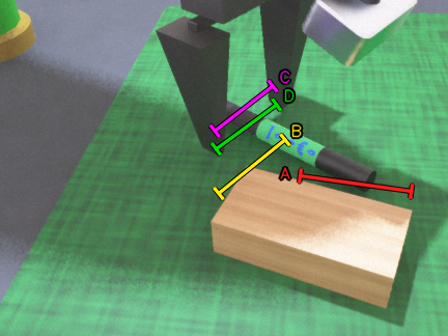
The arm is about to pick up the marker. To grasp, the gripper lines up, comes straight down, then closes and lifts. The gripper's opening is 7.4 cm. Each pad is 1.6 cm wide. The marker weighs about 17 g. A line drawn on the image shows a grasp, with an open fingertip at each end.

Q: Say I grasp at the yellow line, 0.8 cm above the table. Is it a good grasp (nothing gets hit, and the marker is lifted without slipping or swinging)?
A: No.
